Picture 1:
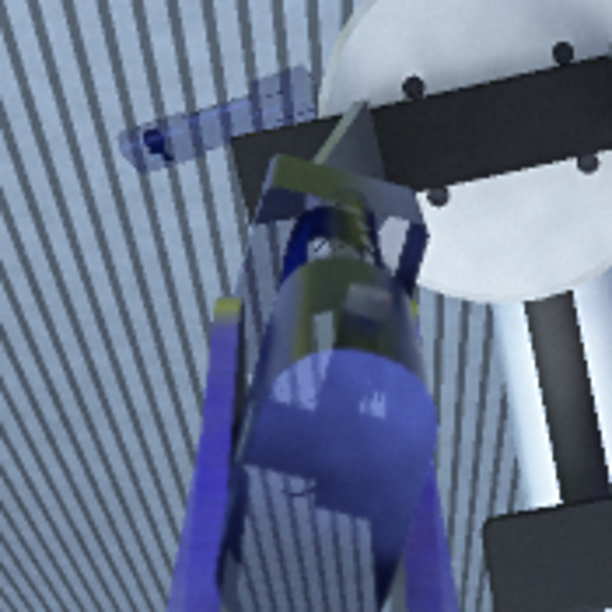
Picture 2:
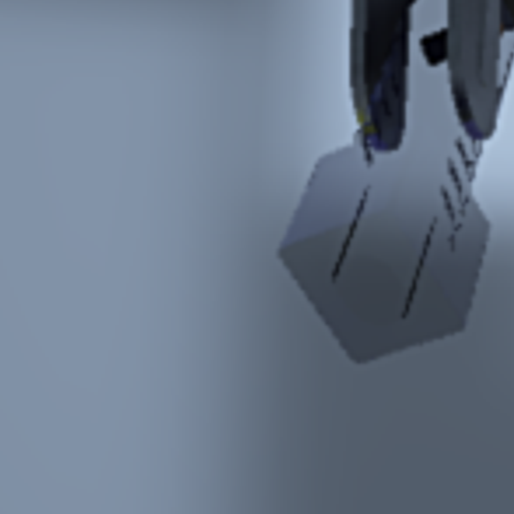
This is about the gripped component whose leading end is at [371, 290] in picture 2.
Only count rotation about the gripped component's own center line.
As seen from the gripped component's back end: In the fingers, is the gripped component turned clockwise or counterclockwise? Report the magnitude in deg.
Clockwise, 15°
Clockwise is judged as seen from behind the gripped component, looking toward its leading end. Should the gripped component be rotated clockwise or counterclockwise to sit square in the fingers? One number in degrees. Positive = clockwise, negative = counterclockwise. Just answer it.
-15
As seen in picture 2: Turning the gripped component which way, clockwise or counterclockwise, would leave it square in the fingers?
Clockwise
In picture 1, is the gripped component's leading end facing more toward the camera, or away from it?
Away
